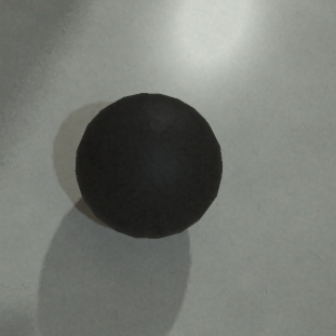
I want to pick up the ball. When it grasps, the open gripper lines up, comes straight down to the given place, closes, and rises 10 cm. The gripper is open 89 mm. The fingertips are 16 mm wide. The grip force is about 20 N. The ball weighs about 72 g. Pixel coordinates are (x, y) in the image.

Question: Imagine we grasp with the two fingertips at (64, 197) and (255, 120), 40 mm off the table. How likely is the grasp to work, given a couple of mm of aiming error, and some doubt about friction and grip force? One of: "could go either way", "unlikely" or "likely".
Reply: could go either way
